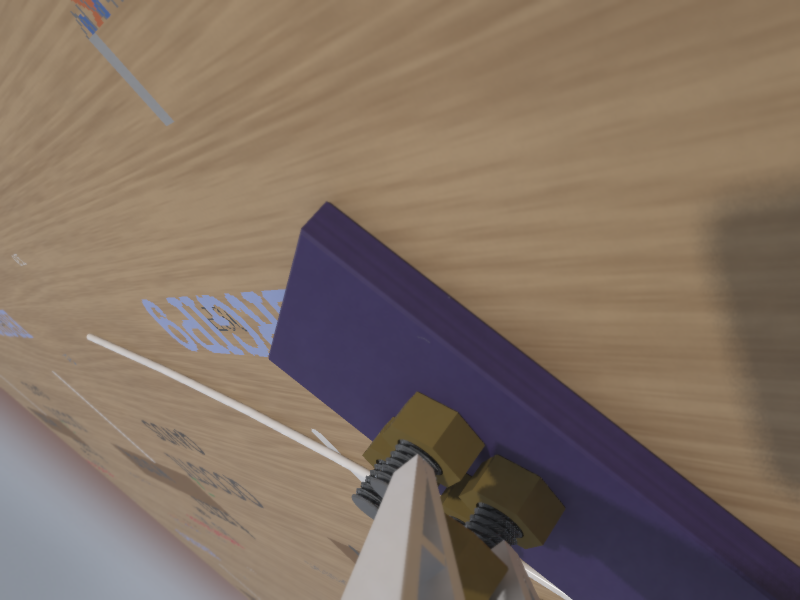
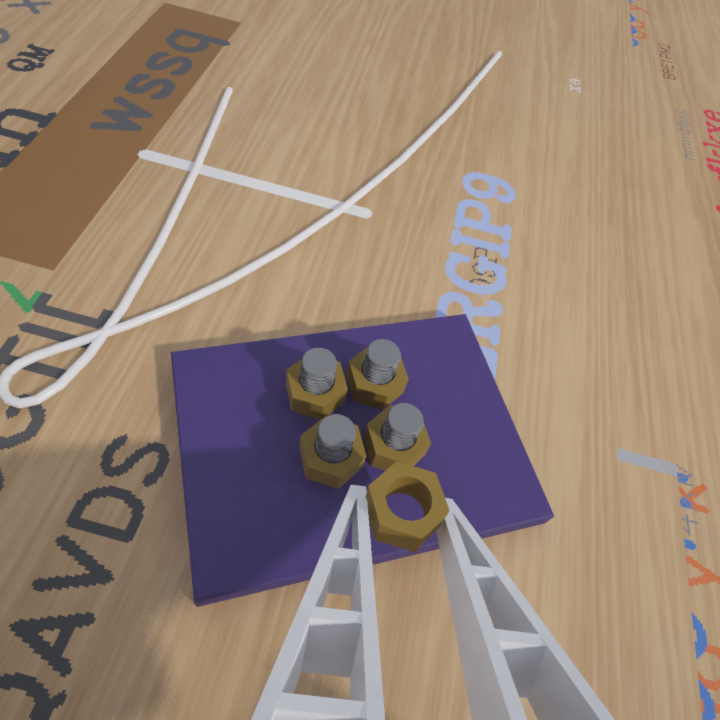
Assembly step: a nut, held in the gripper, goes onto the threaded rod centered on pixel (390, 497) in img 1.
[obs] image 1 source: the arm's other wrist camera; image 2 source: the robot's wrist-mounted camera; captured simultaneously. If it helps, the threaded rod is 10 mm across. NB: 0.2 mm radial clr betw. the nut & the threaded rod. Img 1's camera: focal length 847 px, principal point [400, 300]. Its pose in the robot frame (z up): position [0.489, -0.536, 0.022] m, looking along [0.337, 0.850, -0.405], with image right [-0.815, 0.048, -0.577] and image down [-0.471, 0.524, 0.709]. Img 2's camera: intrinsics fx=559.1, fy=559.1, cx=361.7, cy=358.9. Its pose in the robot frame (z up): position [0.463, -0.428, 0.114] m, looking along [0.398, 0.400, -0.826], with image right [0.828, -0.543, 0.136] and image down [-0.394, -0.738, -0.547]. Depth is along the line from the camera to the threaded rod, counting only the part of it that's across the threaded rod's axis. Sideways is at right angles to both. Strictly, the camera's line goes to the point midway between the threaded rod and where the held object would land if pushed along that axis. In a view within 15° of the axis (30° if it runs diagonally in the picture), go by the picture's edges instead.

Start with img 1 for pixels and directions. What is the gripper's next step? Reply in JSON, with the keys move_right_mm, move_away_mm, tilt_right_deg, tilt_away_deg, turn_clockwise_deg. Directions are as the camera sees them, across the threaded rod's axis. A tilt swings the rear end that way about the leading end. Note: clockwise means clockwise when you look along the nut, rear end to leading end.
{"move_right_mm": -12.7, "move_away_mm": 23.9, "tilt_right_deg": 1, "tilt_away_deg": -5, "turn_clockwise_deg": 0}
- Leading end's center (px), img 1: [460, 533]
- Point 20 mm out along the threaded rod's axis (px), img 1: [323, 590]
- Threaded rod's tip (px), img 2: [405, 418]
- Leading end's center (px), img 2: [402, 514]
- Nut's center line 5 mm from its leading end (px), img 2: [406, 504]
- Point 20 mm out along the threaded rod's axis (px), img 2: [422, 378]
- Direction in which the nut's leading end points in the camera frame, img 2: [-0.12, 0.63, 0.77]
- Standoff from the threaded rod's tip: 3.6 mm
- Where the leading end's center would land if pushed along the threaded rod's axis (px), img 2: [399, 519]
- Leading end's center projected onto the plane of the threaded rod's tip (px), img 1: [473, 514]
